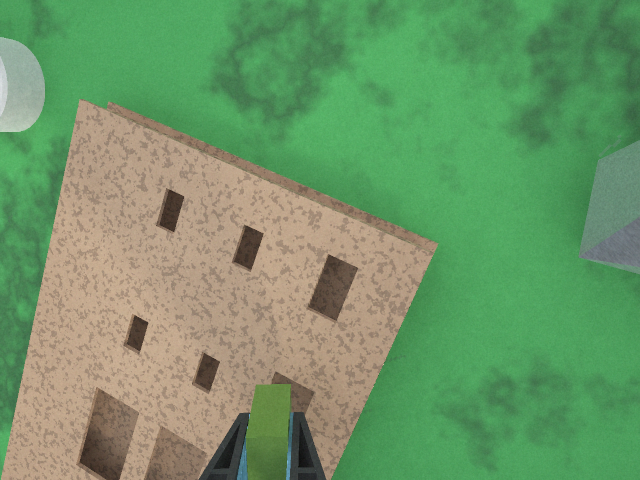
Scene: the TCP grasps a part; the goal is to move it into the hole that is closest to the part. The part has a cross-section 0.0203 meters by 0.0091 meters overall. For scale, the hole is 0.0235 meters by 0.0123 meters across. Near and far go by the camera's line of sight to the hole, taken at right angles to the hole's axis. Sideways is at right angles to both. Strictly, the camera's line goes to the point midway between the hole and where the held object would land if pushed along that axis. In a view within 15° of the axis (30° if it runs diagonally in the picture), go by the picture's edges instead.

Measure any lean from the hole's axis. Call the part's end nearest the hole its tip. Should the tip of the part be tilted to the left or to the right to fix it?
The tip should be tilted to the right.
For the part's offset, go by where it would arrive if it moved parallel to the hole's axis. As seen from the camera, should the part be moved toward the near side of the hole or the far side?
far
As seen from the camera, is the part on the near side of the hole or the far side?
near
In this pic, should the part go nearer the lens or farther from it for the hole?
Farther
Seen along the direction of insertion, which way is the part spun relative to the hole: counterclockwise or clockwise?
It's spun counterclockwise.
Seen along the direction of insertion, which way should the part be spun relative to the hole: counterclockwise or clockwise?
It should be spun clockwise.
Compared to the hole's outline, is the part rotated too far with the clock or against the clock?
against
